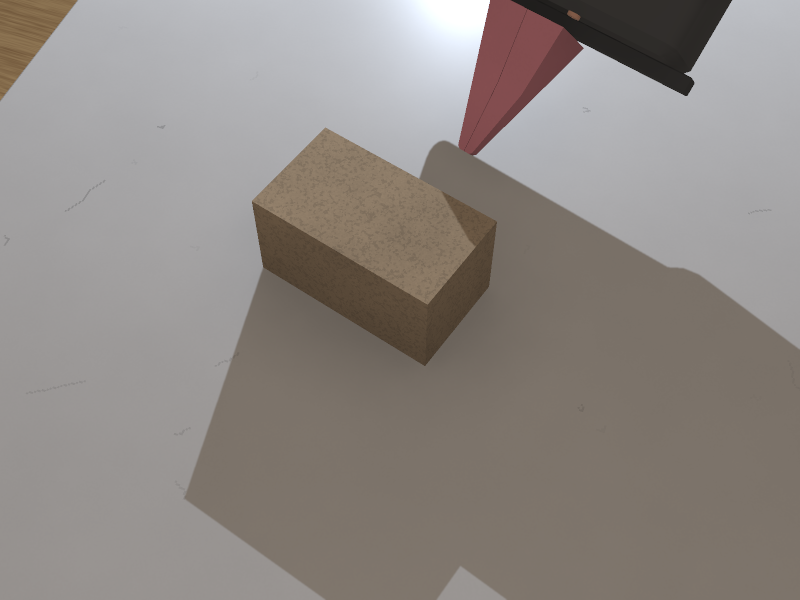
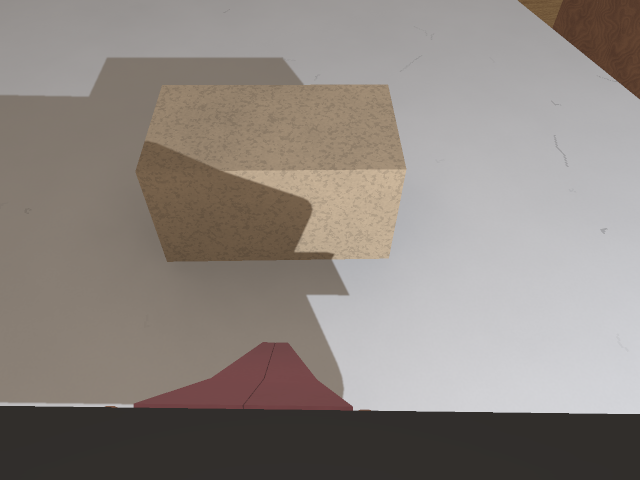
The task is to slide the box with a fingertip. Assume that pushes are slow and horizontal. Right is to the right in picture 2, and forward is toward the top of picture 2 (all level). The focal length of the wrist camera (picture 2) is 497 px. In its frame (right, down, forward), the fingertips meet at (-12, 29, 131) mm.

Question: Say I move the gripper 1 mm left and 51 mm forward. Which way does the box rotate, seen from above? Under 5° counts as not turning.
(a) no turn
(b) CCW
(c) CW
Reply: a
